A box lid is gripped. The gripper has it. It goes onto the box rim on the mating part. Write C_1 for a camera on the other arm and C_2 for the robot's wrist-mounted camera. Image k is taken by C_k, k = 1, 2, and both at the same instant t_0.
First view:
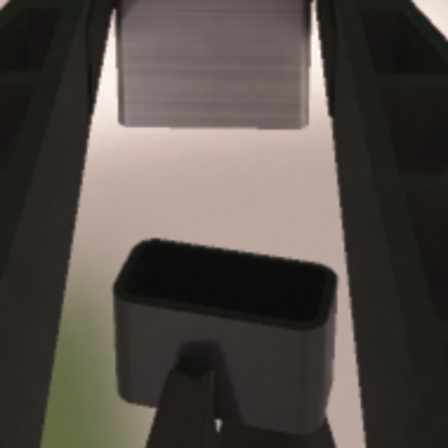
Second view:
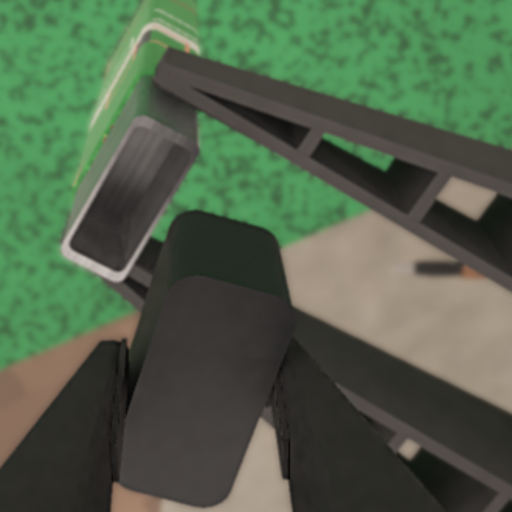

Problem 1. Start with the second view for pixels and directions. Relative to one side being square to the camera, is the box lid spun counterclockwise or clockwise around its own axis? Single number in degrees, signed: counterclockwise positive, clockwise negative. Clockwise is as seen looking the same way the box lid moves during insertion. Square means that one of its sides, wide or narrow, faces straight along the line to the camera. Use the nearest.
-18
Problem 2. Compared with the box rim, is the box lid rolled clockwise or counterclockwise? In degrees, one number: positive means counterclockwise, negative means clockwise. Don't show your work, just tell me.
13
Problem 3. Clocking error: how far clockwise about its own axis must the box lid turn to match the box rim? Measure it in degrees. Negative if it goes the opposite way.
13
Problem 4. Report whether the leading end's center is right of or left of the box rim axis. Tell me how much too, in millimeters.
11 mm right
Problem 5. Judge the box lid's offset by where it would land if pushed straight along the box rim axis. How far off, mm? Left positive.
-11 mm
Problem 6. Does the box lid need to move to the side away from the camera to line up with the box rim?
No
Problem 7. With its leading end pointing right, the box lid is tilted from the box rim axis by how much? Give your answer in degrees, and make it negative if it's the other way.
0
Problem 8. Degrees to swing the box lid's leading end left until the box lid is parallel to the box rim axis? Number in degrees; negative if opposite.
0
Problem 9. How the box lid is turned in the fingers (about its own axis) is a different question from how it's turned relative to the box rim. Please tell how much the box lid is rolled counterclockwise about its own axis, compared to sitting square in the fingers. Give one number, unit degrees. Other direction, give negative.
-18
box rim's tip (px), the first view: [213, 108]
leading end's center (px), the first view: [225, 281]
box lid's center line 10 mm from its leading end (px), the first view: [225, 333]
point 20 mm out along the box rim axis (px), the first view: [214, 215]
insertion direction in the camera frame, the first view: [0.00, -0.90, -0.43]
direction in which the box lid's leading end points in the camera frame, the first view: [0.00, -0.90, -0.43]
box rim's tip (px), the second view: [129, 201]
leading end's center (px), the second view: [197, 316]
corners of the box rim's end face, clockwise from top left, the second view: [138, 111], [204, 146], [120, 285], [57, 253]
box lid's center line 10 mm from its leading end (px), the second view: [198, 354]
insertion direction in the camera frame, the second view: [0.02, -0.33, 0.94]
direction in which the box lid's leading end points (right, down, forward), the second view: [0.02, -0.33, 0.94]
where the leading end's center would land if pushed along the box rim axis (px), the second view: [195, 248]
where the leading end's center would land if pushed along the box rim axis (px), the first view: [226, 156]
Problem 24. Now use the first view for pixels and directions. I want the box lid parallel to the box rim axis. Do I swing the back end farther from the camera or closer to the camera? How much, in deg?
0 deg
